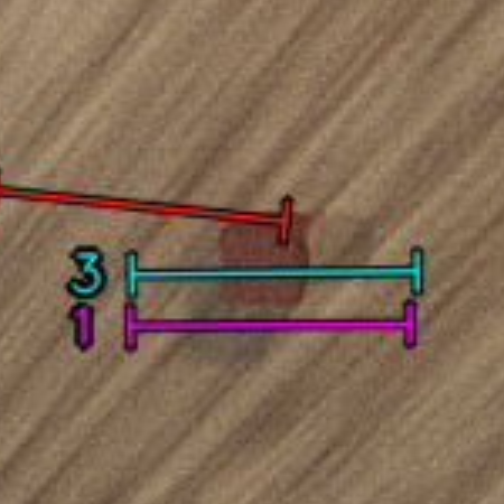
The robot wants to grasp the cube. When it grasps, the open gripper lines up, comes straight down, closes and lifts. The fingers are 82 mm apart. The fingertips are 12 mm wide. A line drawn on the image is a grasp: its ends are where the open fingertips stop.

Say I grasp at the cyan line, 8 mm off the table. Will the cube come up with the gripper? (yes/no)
yes
